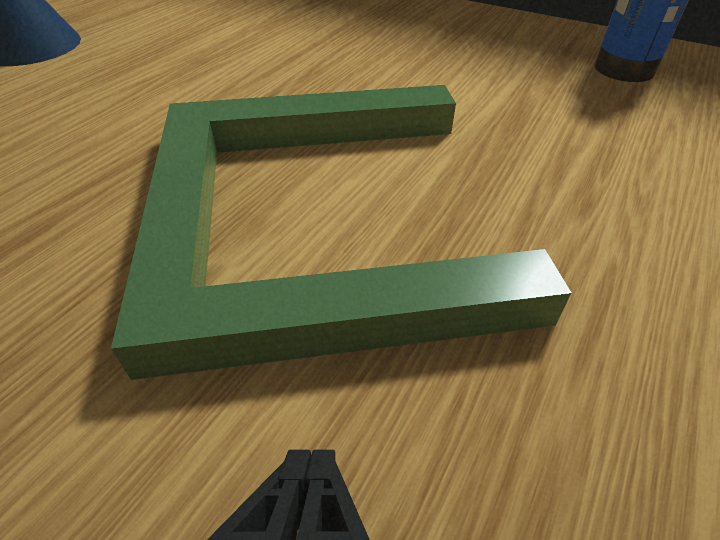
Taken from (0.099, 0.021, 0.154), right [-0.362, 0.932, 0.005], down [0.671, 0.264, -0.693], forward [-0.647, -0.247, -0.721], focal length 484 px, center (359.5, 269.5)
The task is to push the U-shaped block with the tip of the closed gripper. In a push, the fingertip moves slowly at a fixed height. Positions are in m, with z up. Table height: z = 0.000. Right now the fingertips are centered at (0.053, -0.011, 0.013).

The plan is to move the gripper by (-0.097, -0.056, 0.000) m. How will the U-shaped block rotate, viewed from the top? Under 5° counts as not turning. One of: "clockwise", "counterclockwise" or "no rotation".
no rotation

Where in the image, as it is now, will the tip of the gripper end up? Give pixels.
(290, 220)

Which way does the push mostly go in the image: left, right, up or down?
up

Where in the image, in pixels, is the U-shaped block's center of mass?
(288, 198)
